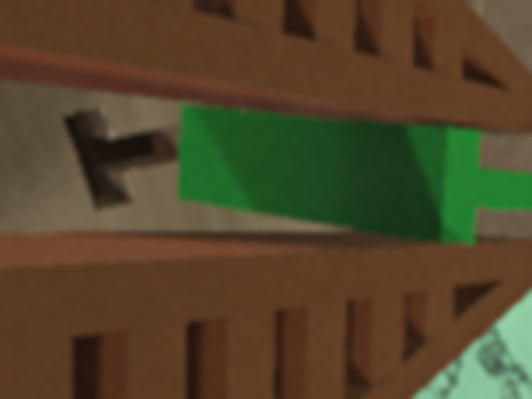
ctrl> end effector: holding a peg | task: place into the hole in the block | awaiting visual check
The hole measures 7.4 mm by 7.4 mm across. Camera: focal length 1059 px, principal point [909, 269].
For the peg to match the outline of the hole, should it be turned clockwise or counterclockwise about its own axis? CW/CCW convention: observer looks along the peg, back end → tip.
Counterclockwise
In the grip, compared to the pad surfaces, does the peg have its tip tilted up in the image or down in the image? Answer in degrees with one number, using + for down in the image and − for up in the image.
-3
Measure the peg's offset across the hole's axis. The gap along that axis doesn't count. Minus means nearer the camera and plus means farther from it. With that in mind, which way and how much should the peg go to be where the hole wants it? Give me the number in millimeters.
-4 mm
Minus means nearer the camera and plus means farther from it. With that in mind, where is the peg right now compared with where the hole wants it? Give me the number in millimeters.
+4 mm
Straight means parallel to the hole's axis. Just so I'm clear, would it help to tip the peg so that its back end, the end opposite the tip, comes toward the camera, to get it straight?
Yes
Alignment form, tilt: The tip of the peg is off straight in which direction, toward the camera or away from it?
The tip is off straight by 3° toward the camera.
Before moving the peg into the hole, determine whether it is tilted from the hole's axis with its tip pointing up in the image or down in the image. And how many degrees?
Up, 1 degree
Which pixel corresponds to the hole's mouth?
[134, 151]
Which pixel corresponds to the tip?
[229, 155]
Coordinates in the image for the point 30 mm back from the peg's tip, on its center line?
[486, 188]
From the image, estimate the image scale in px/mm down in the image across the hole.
12.7
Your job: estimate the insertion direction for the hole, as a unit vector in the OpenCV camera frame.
[-0.84, -0.10, 0.53]
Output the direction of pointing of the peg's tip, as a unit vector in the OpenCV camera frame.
[-0.86, -0.12, 0.49]
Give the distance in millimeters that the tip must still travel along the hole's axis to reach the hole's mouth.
7 mm
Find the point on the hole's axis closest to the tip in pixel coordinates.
[176, 155]
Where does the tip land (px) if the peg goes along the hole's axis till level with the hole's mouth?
[185, 151]
